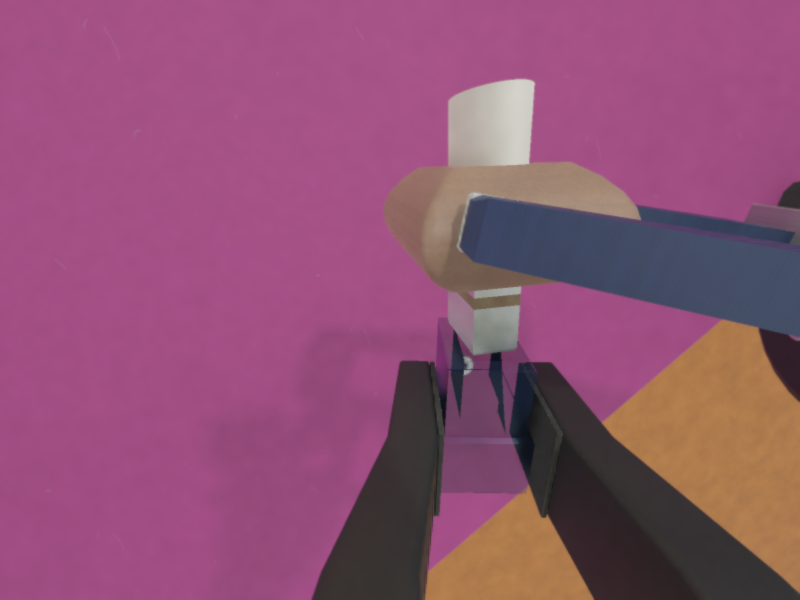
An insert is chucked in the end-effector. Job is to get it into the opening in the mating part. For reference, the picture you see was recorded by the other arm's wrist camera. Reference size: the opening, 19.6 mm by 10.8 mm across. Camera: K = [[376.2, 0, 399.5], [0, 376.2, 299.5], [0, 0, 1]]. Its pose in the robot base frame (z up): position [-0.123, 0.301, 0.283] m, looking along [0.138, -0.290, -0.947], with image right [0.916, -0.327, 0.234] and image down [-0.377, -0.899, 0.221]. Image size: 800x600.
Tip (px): (479, 335)
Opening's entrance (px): (480, 340)
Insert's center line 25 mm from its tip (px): (482, 229)
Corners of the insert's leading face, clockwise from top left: (449, 322), (483, 319), (514, 350), (473, 355)
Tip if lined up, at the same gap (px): (481, 330)
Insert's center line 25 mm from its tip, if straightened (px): (488, 230)
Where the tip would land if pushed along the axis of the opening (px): (478, 344)

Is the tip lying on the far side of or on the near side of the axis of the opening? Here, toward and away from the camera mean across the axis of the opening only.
Near side

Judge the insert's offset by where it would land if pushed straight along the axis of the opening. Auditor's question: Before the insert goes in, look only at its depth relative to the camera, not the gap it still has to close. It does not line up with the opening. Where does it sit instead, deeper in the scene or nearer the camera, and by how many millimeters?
Nearer the camera, 2.5 mm

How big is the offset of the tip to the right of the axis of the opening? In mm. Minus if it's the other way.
-0.5

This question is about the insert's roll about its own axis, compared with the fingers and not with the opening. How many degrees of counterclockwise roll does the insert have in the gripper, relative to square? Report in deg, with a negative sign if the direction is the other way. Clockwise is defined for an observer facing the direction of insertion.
10

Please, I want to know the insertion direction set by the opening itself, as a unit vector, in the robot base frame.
[-0.30, -0.94, -0.15]

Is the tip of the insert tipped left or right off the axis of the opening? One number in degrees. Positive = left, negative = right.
-3

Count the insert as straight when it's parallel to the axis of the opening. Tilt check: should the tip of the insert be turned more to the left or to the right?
left

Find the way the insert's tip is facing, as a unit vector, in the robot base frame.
[-0.27, -0.96, -0.11]

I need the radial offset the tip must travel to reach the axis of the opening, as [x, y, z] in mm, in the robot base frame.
[1.6, -0.2, -2.0]

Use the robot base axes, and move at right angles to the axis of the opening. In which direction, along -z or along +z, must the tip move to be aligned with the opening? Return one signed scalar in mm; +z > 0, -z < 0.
-2.0

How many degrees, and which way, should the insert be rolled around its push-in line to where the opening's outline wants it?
10° clockwise.

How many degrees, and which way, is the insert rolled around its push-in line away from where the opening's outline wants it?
10° counterclockwise.
